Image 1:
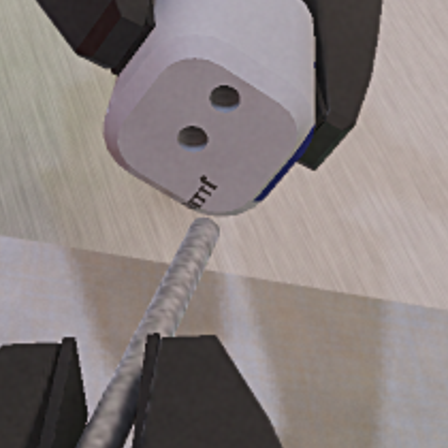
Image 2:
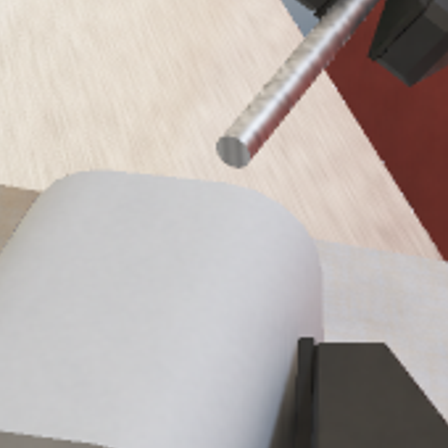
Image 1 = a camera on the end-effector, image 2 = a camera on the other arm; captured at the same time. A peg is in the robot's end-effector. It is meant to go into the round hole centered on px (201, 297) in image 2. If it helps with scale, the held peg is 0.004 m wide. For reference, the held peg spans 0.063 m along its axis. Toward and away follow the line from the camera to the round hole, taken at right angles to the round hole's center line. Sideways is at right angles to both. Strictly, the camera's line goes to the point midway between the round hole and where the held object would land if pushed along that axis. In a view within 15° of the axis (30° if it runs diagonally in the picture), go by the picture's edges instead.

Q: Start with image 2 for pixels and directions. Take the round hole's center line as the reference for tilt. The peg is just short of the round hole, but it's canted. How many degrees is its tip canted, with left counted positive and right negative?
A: +9°
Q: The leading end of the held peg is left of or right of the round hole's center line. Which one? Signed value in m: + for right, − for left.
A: -0.0035
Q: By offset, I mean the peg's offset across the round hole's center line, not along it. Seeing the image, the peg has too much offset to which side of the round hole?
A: The left
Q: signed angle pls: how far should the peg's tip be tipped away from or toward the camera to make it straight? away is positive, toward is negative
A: -8°
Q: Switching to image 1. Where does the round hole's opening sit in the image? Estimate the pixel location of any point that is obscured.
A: (192, 139)
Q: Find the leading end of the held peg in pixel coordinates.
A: (204, 231)
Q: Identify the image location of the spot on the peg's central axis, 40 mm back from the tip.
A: (121, 402)
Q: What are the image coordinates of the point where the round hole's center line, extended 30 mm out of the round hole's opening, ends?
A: (172, 262)
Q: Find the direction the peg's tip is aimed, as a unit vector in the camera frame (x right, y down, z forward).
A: [0.10, -0.36, 0.93]
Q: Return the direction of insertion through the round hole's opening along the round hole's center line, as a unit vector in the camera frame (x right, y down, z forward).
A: [-0.02, -0.51, 0.86]
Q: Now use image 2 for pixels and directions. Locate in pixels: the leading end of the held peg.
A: (233, 152)
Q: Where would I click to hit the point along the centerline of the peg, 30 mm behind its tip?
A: (344, 16)
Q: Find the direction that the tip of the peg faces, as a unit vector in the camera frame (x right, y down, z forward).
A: [-0.38, 0.52, -0.77]
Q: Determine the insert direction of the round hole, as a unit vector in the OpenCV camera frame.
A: [-0.19, 0.50, -0.85]
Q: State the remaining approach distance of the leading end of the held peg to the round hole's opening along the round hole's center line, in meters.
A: 0.0225 m
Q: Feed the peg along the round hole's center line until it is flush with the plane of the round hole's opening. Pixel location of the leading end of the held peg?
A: (168, 280)
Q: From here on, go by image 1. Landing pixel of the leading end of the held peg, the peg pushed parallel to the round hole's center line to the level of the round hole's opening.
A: (216, 142)
